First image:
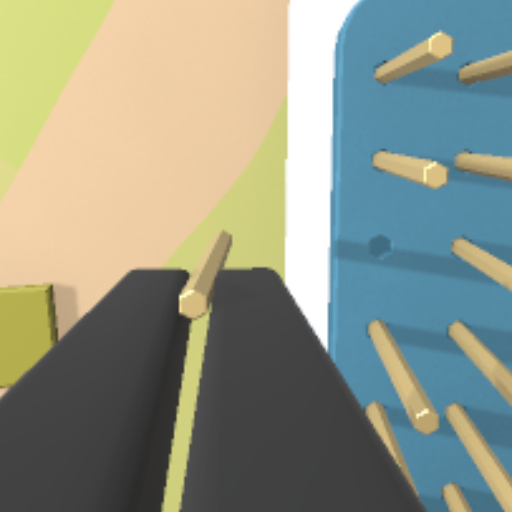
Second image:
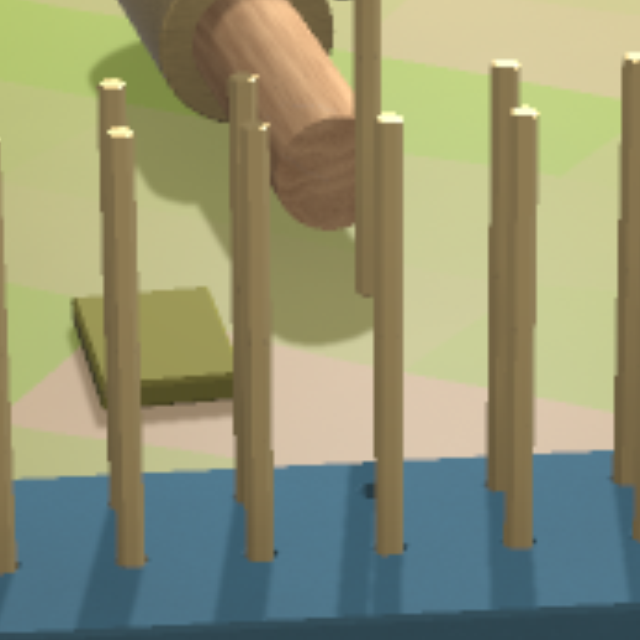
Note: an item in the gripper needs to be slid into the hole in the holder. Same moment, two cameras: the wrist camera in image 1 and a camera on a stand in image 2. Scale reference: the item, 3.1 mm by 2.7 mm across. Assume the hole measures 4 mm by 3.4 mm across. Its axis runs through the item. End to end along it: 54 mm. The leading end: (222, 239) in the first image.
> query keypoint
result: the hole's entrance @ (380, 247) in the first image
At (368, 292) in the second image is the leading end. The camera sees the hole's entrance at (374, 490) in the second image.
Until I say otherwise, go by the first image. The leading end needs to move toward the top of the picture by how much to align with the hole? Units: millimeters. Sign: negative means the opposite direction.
-2.6

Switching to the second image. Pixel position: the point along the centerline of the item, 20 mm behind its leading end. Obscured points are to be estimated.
(367, 131)

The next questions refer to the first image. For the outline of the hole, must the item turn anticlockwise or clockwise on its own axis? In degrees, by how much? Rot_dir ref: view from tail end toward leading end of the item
Can't tell exactly from this view: probably between 6.0 degrees clockwise and 26.0 degrees anticlockwise. I'd look again from closer, or from another side.

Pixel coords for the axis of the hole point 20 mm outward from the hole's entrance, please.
(396, 264)

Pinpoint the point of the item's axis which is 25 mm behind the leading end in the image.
(212, 263)

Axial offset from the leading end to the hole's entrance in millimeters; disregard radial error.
12.3 mm

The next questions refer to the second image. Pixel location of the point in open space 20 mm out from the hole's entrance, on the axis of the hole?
(374, 326)

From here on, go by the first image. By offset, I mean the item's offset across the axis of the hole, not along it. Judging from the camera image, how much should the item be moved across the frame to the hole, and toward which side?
25.1 mm toward the right

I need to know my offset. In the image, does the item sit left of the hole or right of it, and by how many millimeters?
Left of it, 25.1 mm

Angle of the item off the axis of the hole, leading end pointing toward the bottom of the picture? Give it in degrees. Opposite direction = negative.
-0.1

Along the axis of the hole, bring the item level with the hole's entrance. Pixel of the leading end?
(226, 231)

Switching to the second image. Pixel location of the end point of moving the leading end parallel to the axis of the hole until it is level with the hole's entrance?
(368, 389)

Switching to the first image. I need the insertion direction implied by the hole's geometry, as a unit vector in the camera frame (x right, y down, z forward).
[0.00, -0.13, 0.99]

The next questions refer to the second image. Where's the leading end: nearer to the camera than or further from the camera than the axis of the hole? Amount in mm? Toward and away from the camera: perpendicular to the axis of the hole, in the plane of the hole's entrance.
further, 25.3 mm

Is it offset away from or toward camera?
Away
